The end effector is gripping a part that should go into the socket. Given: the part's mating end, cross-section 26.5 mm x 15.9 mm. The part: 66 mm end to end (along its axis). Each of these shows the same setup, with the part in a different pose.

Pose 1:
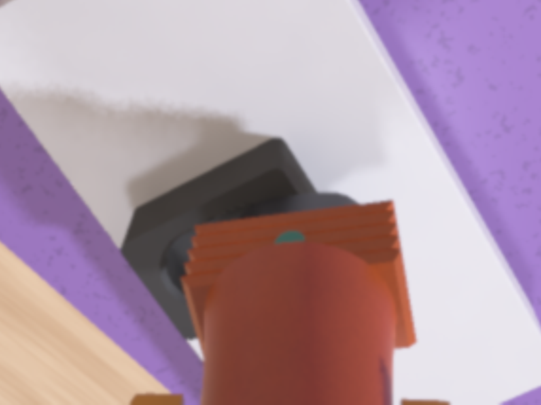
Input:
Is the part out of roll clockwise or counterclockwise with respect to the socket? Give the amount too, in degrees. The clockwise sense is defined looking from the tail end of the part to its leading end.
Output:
19° clockwise
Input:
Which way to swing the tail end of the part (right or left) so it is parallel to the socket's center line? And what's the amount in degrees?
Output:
2° right
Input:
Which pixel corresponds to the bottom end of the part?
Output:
[302, 229]
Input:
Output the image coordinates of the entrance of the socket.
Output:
[231, 257]

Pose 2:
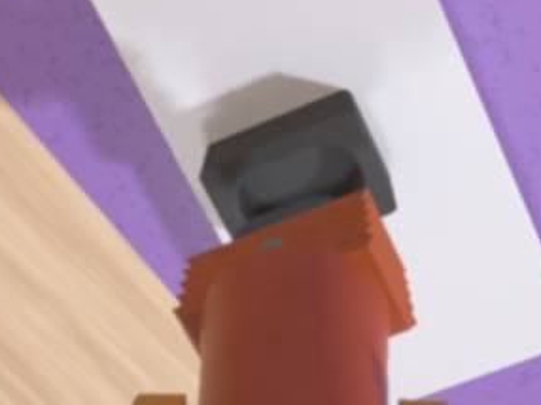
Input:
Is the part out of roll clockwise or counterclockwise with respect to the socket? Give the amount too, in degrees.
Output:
0°
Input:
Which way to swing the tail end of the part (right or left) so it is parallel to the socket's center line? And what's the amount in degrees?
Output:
0°
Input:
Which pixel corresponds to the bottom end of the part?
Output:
[296, 240]
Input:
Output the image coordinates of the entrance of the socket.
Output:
[298, 192]

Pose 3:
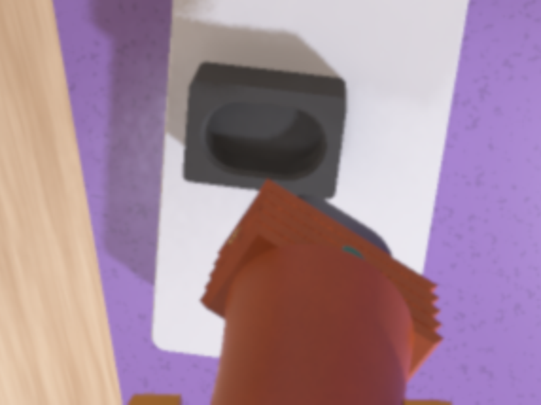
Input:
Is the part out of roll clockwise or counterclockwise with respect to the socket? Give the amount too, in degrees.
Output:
25° clockwise
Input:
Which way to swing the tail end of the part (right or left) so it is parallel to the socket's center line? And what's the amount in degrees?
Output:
4° right
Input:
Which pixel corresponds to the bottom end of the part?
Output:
[329, 244]
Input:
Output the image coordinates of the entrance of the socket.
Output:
[263, 140]

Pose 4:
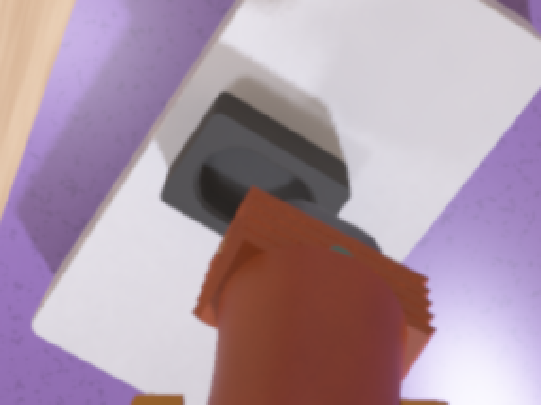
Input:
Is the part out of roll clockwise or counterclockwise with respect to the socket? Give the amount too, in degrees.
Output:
6° counterclockwise
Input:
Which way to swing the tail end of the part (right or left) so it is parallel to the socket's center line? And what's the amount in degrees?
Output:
5° right
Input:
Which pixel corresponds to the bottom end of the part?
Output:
[319, 247]
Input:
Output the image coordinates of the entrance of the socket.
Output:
[255, 195]

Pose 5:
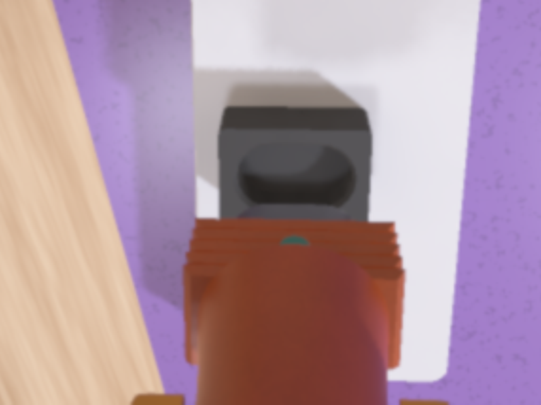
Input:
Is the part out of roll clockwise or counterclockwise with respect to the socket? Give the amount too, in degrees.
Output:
0°
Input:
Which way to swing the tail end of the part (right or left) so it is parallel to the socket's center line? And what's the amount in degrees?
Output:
1° right
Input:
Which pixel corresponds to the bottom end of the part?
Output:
[294, 239]
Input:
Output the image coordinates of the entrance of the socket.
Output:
[294, 178]

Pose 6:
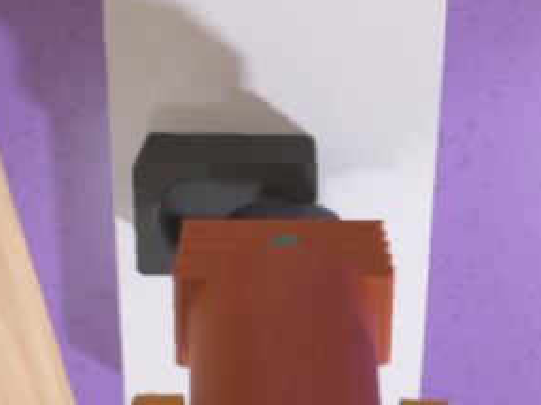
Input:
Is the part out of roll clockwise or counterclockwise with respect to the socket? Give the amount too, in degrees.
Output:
0°
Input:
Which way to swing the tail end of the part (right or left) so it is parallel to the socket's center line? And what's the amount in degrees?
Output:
1° left
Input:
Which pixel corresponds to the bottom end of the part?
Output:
[282, 239]
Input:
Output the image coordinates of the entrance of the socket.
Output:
[225, 221]
